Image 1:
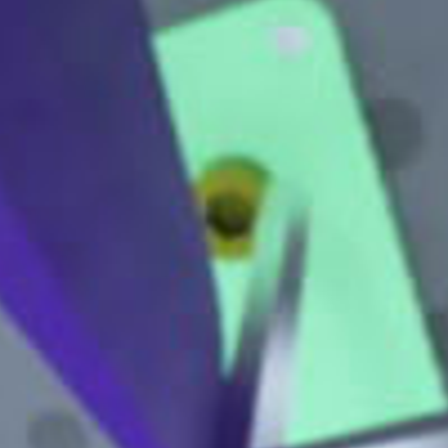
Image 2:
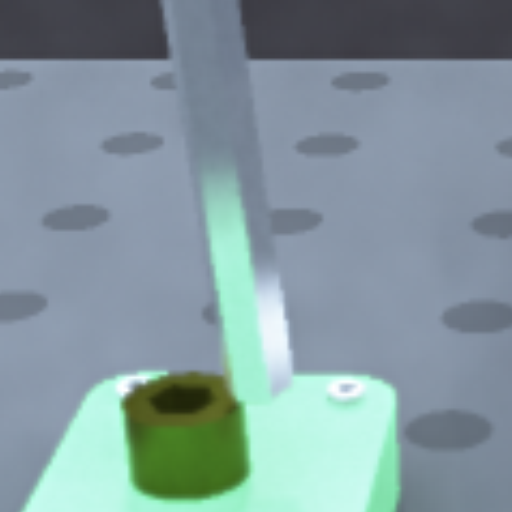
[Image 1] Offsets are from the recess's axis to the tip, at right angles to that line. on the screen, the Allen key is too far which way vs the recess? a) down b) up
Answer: b
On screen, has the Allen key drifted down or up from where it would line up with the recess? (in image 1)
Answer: Up
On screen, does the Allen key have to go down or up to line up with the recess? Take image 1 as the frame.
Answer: Down
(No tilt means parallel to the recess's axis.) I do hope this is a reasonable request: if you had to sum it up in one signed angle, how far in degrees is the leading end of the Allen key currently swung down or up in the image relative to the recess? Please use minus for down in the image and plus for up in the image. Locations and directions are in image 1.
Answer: +6.2°
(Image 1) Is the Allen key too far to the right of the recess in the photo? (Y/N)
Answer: Y
